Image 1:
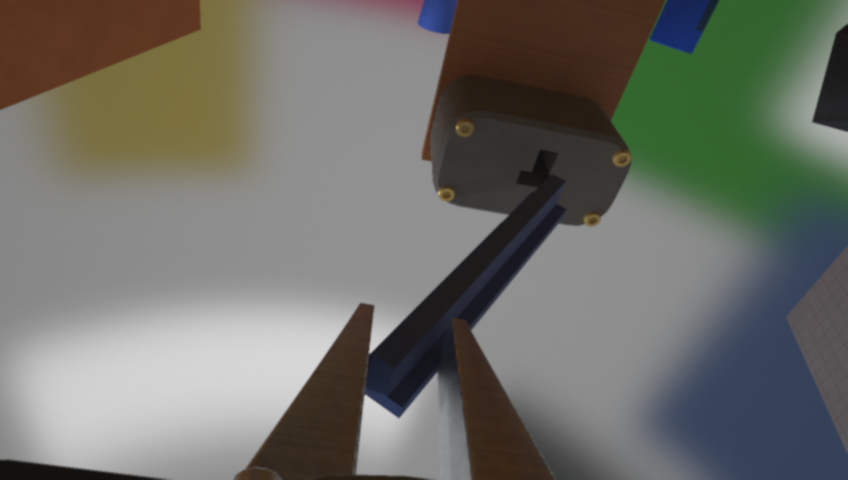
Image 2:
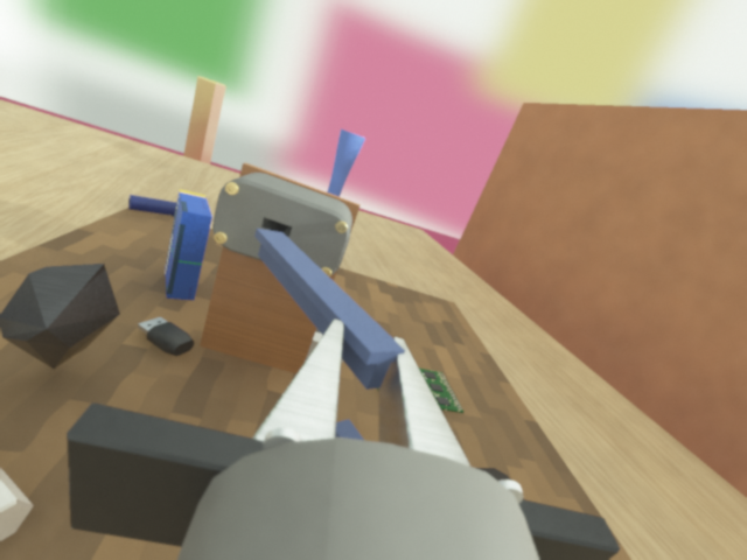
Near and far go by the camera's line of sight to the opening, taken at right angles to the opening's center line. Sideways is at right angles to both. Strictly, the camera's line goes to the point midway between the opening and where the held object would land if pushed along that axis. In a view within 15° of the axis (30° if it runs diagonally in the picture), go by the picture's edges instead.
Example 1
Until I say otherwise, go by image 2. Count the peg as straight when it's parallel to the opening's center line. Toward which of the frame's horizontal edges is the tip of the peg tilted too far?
Toward the top edge
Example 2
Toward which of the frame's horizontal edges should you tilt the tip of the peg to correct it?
Toward the bottom edge
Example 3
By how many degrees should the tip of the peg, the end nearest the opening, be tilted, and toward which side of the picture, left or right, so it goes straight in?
31.5° to the right
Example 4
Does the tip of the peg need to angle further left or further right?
Further right
